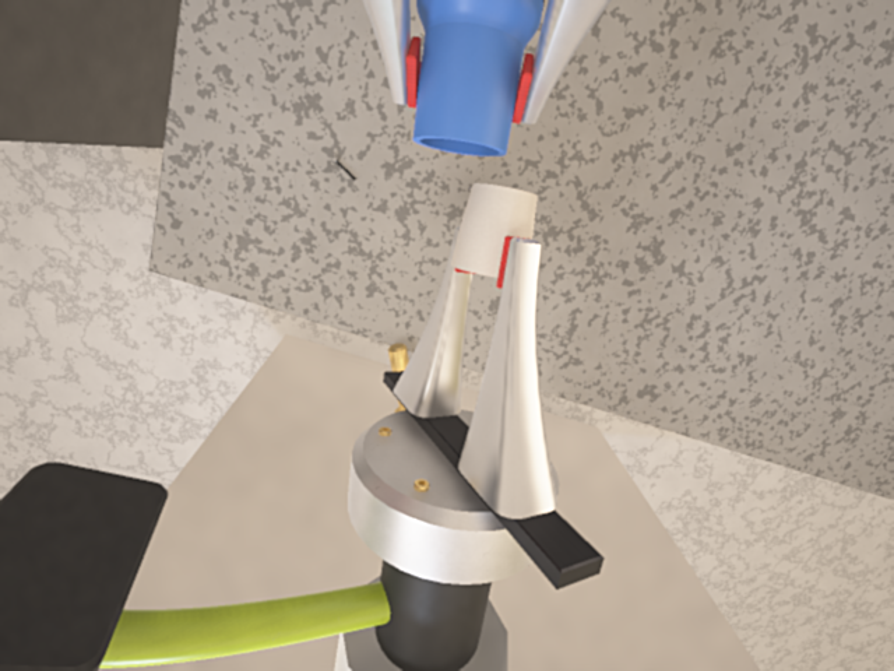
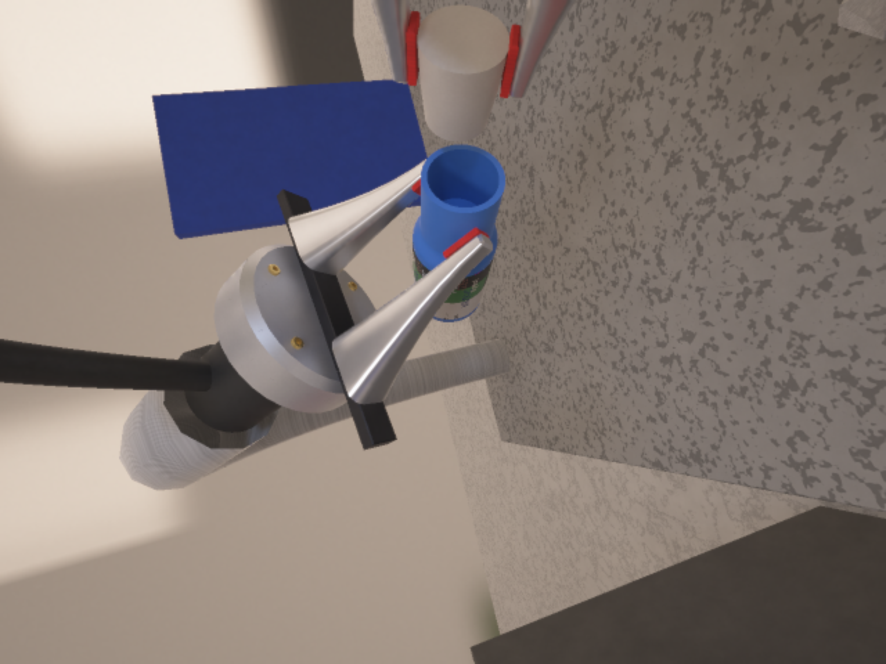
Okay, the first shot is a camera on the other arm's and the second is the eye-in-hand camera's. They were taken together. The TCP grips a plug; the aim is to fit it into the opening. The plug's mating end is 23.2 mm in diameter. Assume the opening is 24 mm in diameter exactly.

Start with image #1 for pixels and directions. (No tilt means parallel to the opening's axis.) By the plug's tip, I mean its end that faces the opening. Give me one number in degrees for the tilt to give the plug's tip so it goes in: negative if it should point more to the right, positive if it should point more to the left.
+3°

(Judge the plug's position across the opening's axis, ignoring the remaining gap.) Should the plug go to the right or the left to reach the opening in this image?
The left

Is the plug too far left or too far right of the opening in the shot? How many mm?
Right, 15.7 mm

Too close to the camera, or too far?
Too far.

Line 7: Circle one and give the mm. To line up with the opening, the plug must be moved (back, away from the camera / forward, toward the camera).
Forward, toward the camera, 3.9 mm
